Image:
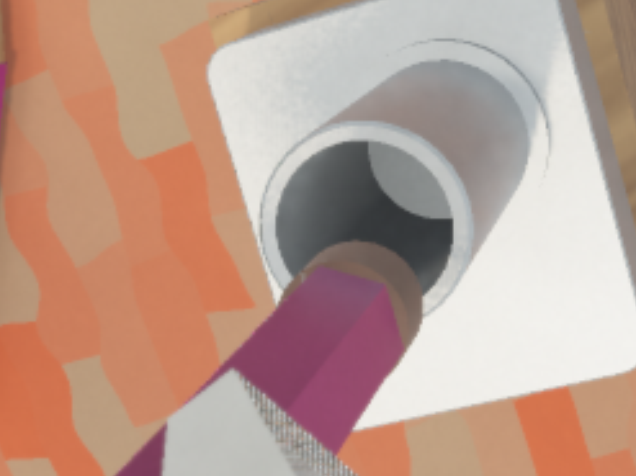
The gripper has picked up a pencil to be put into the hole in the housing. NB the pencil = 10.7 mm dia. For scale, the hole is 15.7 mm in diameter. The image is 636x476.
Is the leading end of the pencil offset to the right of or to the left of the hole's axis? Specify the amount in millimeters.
right, 1.8 mm
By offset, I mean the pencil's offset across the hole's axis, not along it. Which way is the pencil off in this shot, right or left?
It's off to the right.
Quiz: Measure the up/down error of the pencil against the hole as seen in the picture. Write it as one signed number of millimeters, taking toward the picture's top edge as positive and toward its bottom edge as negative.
-4.0 mm
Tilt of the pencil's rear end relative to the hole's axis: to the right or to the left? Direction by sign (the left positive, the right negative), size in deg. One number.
0.0
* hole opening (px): (363, 229)
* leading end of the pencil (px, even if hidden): (361, 301)
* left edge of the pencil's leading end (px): (309, 298)
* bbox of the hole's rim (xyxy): [275, 140, 452, 316]
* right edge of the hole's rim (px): (453, 235)
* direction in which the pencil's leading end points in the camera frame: [0.29, -0.26, 0.92]
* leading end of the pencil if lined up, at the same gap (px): (340, 253)
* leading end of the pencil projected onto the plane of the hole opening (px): (382, 275)
